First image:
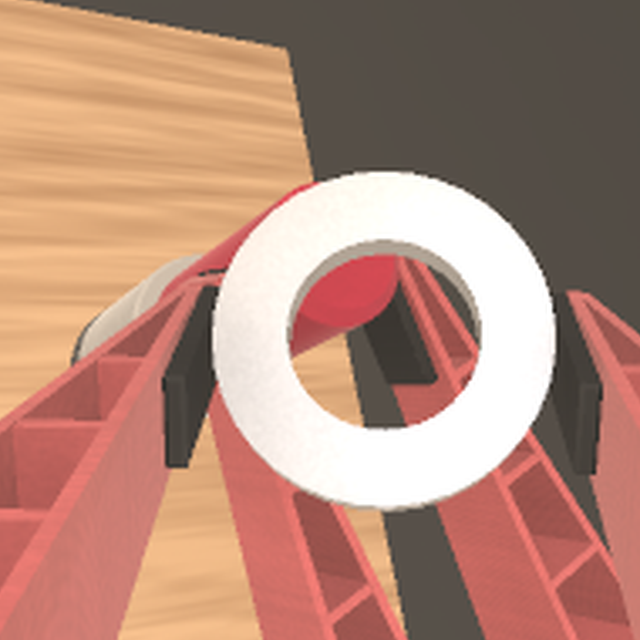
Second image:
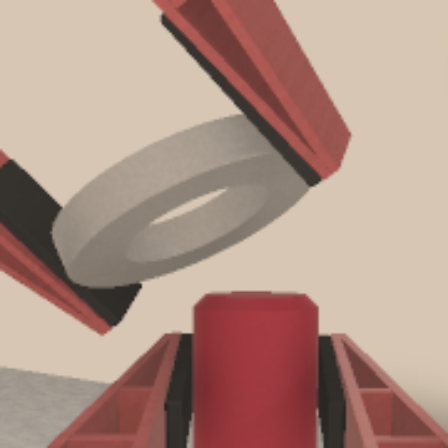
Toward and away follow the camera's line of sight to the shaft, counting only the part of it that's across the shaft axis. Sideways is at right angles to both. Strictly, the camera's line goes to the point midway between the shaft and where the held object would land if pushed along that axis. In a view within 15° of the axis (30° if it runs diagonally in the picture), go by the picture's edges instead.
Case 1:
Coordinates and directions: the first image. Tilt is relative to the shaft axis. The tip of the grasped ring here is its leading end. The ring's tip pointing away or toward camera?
away
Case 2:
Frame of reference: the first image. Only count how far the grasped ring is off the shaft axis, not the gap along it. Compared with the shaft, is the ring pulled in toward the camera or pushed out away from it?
Pulled in
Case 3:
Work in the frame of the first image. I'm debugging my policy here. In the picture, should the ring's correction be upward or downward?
Upward
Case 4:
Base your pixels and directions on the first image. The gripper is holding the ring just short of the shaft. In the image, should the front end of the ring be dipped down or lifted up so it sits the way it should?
up
